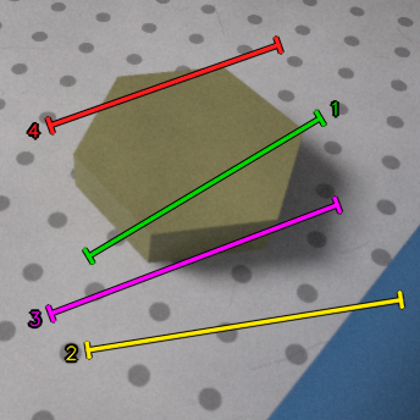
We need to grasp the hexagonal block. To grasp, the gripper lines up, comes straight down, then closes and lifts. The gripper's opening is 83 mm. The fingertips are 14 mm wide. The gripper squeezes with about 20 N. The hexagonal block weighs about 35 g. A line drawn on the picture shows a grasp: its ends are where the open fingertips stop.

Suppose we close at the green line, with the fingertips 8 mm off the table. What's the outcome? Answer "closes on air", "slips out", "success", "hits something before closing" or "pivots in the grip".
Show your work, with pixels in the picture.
Open fingertips: (88, 256) and (320, 118)
Way in: clear.
The fingers overlap it by 7 mm from their tips.
Width at the pads: 56 mm
Once gripped, the pads press on it head-on.
Weight: about 35 g
Center of mass: (188, 158), 11 mm horizontally from the middle of where it's gripped
The pads can hold that.
Answer: success
